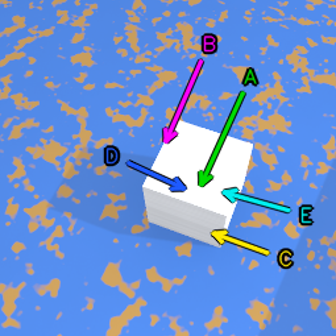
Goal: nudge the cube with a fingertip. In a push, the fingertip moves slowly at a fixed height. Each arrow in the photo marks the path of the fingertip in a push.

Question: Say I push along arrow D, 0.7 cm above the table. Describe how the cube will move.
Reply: It slides along with almost no turn.
